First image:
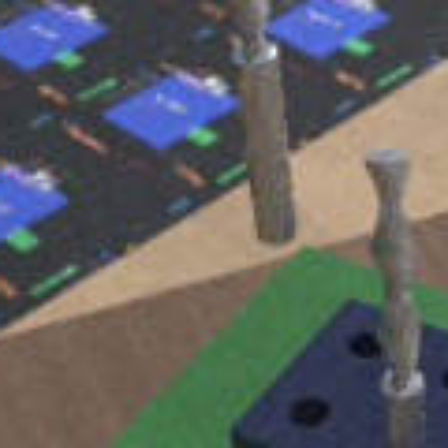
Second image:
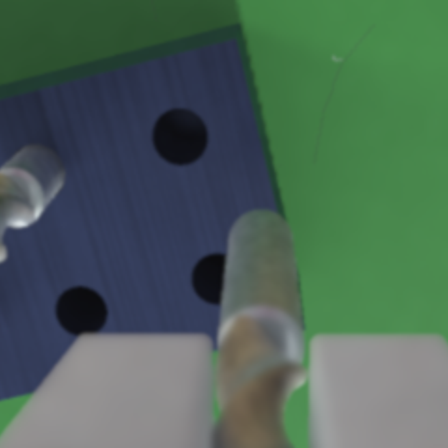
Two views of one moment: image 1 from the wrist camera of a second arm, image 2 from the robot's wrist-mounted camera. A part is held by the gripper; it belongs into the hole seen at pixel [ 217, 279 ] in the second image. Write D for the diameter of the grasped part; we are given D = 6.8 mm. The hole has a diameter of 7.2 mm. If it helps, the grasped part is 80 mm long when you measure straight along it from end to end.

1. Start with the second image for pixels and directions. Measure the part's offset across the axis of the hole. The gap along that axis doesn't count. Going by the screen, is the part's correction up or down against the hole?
The correction is down on the screen.
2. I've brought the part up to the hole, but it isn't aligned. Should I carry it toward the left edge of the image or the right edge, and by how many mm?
The left edge, 5.8 mm
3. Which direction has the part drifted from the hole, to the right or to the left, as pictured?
It has drifted to the right.
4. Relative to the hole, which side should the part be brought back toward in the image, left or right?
Left
